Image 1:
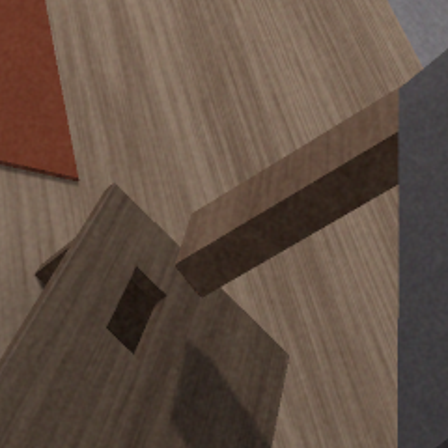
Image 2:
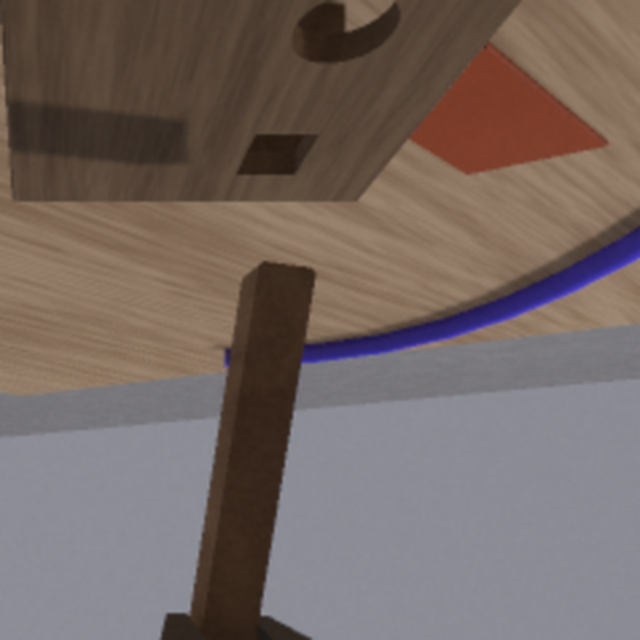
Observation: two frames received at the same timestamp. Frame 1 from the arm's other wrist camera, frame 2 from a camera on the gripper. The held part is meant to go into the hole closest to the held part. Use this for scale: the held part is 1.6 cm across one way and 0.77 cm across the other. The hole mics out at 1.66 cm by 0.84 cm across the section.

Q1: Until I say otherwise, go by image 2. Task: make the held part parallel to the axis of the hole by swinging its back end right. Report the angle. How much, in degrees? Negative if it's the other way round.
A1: +9

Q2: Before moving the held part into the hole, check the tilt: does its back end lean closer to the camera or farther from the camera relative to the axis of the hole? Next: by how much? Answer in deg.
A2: farther, 5°

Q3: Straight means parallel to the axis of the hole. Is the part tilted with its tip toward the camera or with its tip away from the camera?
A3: It's tilted 5° with its tip toward the camera.

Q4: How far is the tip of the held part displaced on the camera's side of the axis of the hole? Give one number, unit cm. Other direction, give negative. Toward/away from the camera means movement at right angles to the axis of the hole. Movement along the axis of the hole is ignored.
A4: -0.34

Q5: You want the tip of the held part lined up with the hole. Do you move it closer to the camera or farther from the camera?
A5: closer
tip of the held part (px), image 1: (193, 255)
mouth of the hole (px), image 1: (138, 310)
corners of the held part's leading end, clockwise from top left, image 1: (189, 219), (210, 245), (197, 294), (175, 266)
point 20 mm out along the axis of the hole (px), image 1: (213, 257)
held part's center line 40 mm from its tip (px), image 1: (380, 144)
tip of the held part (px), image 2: (278, 271)
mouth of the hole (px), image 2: (275, 155)
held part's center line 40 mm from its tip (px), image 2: (232, 554)
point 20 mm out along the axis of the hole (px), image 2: (274, 303)
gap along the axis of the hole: 1.49 cm
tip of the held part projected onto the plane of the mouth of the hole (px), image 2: (279, 163)
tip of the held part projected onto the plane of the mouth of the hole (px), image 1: (139, 294)

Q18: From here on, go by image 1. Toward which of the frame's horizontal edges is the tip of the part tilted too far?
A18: Toward the top edge

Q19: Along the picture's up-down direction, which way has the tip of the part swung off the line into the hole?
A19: Upward
